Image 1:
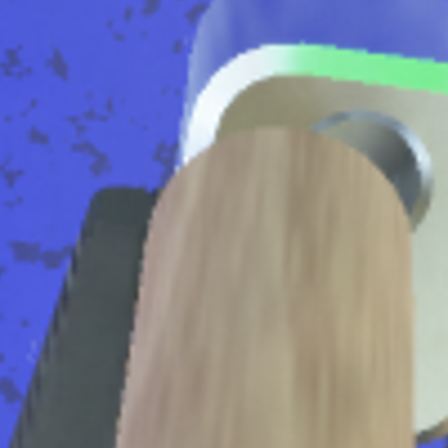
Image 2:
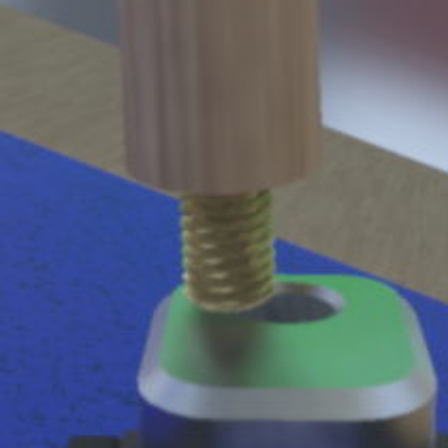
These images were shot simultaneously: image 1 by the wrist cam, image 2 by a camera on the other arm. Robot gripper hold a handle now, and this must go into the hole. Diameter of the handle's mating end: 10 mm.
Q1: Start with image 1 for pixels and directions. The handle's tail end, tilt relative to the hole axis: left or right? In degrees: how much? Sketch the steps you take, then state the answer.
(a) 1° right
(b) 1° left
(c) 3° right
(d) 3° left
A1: Tip at (284, 185)
30 mm back along its center line: (274, 329)
If it were straight, that would be at (295, 295)
The difference has a component of 25.8 px left
At about 14.05 px/mm, that's 25.8 / 14.05 = 1.8 mm
Its tail end leans asin(1.8 / 30) = 3° that way, so its tip points right
Final answer: d
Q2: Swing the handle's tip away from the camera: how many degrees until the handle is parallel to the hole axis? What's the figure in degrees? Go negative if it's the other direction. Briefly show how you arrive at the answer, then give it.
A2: If it were straight, the handle would be seen about 15° from end-on
It's seen about 20° from end-on
Its tail end leans 20 - 15 = 5° farther from the camera, so its tip points closer to the camera
Final answer: 5
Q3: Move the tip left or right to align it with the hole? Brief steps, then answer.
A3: Tip at (284, 185), hole at (358, 183)
Gap along the axis ≈ 1.3 mm
Pushed straight in, it lands at (284, 181)
Its miss has a component of 72.9 px left
Scale that way ≈ 12.08 px/mm
Offset = 72.9 / 12.08 = 6.0 mm
Final answer: right
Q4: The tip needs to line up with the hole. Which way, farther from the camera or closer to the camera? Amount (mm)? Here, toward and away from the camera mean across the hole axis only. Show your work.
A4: Image 1: tip at (284, 185), hole at (358, 183)
Image 2: tip at (230, 292), hole at (287, 302)
Let g be the gap along the axis, d the offset away from image 1's camera, and s the offset to the right in image 1
s ≈ -6.0 mm
In image 1 it looks -1.0 mm out along the axis: 0.27 g + 0.96 d + 0.05 s = -1.0
In image 2 it looks 0.9 mm out along the axis: 0.93 g - 0.34 d + 0.11 s = 0.9
Solving: g = 1.3 mm, d = -1.1 mm
Final answer: farther, 1.1 mm
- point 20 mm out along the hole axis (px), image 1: (372, 253)
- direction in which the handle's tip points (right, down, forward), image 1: [0.05, -0.31, 0.95]
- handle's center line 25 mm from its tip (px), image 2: (220, 66)
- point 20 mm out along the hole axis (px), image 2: (289, 120)
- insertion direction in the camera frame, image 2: [-0.01, 0.98, 0.19]
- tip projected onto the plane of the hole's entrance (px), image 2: (230, 303)
